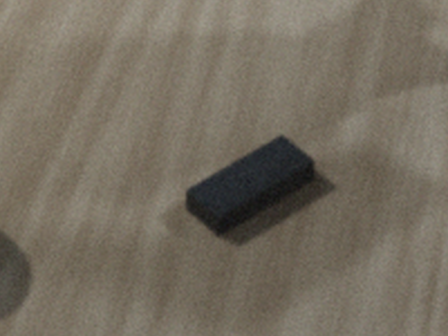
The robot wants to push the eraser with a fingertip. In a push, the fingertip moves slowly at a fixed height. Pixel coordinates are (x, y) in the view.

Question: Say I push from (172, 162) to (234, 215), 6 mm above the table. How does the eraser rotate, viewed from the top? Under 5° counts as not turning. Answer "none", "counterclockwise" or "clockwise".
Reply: counterclockwise
